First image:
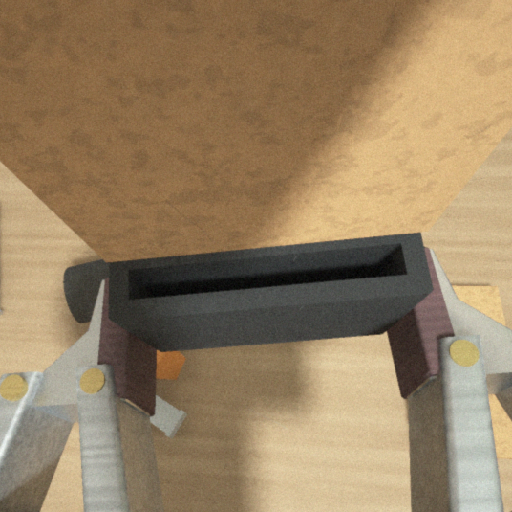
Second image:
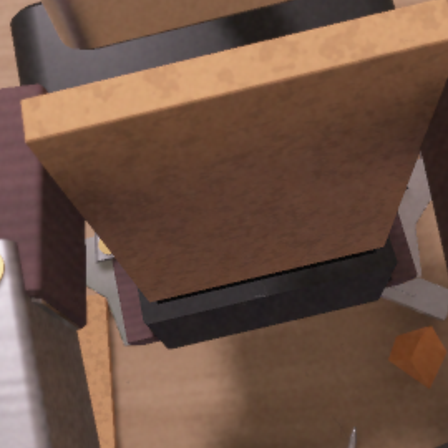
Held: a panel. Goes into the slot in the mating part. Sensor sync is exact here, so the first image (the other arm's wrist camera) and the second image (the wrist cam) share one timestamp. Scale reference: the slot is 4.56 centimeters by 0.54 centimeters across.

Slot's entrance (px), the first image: (262, 272)
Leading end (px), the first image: (261, 231)
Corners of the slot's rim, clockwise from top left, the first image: (128, 269), (401, 243), (407, 274), (128, 299)
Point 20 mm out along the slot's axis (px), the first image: (257, 219)
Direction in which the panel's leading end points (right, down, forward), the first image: [0.11, 0.31, 0.94]
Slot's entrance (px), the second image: (263, 265)
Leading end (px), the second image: (263, 262)
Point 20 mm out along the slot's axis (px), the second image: (260, 238)
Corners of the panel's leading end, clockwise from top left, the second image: (145, 276), (375, 221), (383, 246), (149, 302)
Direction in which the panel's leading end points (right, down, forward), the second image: [0.12, 0.44, 0.89]
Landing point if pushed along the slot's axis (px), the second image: (264, 276)
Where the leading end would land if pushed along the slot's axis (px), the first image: (263, 259)

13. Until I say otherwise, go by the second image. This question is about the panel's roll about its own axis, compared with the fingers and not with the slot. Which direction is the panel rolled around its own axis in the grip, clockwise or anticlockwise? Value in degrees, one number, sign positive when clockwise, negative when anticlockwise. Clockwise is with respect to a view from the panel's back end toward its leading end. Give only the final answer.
-8

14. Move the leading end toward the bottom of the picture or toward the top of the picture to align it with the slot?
Up

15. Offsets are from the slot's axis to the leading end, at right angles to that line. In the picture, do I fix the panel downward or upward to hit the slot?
Fix it upward in the picture.

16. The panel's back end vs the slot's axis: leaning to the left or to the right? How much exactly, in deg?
0°

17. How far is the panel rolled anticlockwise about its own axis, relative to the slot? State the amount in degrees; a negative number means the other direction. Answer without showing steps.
0

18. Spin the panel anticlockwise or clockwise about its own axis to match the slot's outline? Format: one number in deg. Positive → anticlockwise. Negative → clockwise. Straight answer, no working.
0

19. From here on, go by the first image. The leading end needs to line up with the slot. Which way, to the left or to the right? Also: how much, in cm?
Left, 0.03 cm

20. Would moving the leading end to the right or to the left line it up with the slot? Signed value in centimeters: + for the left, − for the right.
0.03
